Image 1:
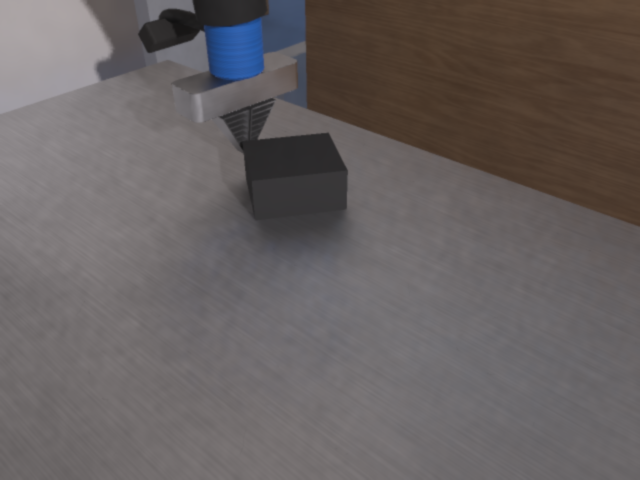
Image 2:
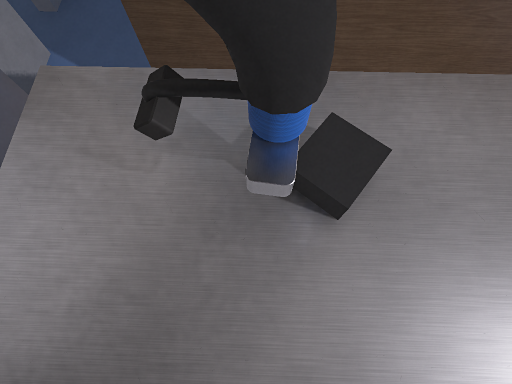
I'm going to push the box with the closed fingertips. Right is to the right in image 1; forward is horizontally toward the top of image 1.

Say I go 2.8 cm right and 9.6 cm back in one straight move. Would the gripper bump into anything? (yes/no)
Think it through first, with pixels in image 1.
Path of the gripper's tip: (244, 151) to (263, 199)
Height above the table: 2.2 cm to 2.2 cm
After 0.4 cm, a finger hits the box at (242, 141).
Answer: yes
